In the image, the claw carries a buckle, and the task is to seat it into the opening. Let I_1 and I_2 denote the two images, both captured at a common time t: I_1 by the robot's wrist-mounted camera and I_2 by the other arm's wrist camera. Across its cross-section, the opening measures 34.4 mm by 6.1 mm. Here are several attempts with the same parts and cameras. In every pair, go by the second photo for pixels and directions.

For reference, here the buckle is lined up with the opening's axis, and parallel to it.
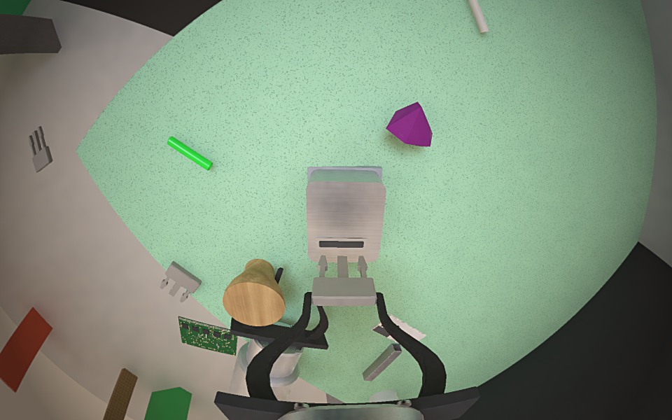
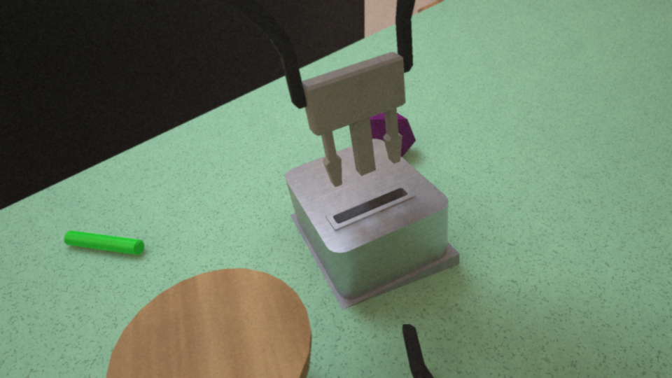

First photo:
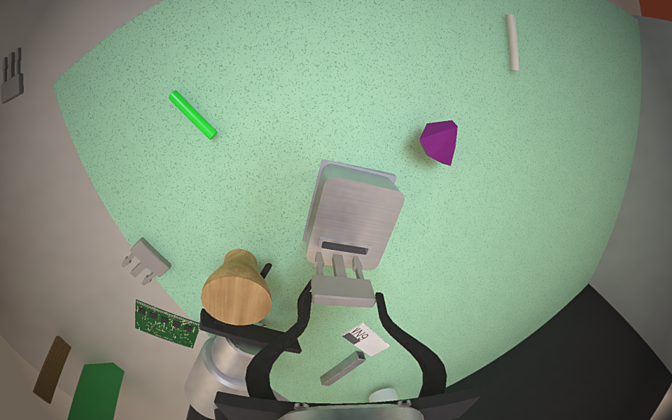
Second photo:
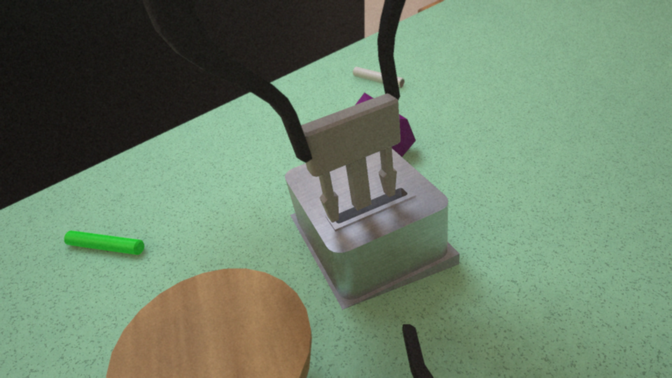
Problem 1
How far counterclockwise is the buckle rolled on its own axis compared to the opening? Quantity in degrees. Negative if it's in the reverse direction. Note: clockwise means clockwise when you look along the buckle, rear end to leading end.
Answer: 1.9
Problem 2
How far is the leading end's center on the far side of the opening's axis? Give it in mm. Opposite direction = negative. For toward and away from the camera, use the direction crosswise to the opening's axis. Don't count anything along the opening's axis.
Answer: -6.0
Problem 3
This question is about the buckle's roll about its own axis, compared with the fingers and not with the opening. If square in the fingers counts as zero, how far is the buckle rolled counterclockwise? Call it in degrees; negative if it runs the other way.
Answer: -11.7
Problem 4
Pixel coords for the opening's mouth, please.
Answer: [370, 205]
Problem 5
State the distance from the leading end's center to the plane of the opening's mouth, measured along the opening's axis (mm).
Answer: 5.9 mm

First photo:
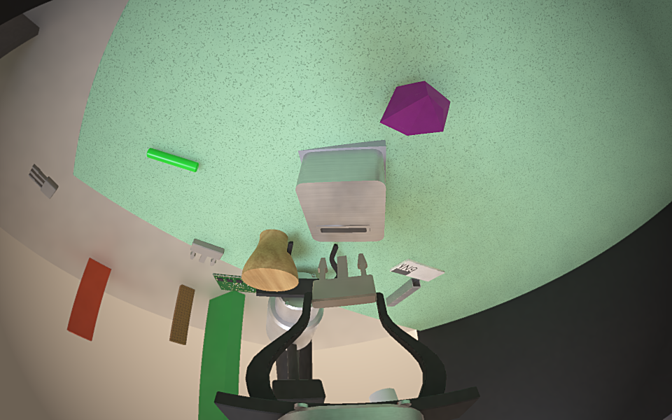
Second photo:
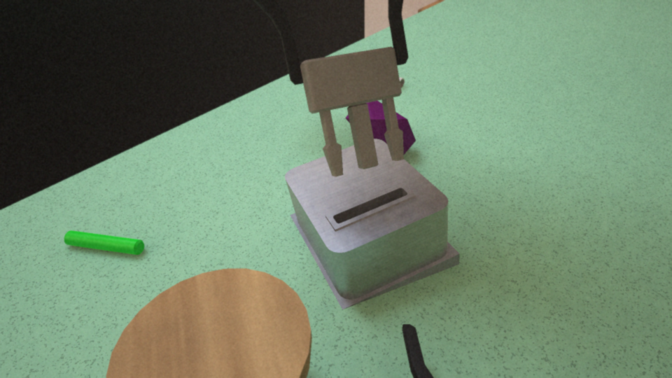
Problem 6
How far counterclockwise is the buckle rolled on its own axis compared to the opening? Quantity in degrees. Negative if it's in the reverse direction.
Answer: 0.9
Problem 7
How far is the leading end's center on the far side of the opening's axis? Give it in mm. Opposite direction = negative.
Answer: -2.6
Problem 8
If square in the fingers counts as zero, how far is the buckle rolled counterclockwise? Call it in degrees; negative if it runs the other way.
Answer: 8.5
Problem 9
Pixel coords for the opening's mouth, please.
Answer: [370, 205]
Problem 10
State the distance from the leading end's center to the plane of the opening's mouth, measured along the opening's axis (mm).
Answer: 21.9 mm
